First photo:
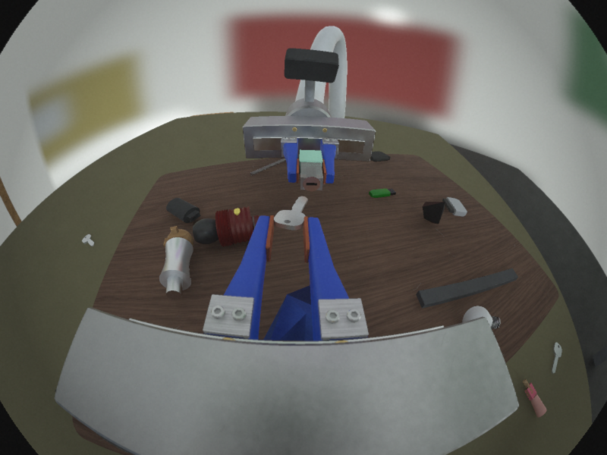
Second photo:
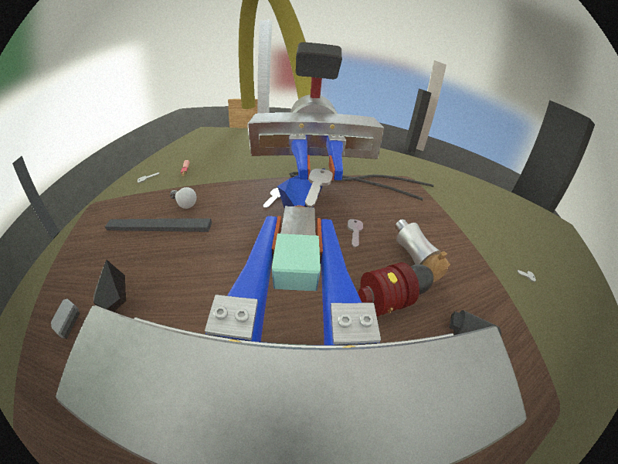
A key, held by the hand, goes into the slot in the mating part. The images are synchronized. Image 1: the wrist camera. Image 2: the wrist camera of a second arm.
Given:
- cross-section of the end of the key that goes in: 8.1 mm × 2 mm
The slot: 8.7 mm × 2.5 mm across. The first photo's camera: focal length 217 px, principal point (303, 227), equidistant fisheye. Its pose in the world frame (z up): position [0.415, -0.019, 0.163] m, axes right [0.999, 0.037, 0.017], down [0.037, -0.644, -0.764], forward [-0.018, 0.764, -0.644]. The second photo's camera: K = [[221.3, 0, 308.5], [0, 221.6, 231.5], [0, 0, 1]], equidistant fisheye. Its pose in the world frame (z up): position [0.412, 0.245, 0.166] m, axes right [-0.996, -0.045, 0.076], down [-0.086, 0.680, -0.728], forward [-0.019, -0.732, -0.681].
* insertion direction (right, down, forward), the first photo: [0.00, -0.69, 0.72]
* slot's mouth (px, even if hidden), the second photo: (299, 214)
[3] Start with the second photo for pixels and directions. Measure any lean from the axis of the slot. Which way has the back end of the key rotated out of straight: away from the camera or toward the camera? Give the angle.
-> Toward the camera, 12°
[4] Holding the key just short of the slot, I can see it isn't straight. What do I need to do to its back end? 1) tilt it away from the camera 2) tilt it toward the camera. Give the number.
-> 1
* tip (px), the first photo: (303, 197)
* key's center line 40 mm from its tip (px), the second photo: (322, 173)
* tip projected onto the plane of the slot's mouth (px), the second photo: (309, 219)
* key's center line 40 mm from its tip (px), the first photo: (287, 223)
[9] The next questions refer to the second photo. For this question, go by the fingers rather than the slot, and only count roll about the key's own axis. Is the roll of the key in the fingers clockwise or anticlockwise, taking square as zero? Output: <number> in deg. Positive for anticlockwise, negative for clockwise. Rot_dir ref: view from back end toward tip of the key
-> -1
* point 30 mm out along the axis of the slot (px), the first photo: (312, 207)
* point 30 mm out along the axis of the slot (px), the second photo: (300, 191)
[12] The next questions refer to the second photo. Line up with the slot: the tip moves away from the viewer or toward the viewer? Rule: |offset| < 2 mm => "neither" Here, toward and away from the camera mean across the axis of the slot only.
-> toward
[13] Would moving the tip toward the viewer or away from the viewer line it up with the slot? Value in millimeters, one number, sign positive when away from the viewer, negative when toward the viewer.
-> -3
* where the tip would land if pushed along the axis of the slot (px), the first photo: (303, 186)
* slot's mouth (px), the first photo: (311, 184)
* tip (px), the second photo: (309, 206)
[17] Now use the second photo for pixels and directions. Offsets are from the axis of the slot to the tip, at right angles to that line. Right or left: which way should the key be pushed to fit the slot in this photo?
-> It should be pushed to the left.
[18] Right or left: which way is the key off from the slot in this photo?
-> It's off to the right.
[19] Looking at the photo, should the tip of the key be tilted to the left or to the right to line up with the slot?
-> To the right.
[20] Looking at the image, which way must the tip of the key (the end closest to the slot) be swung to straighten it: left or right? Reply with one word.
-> right
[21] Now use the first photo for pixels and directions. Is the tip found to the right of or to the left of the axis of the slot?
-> left
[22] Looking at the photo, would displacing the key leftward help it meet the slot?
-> No
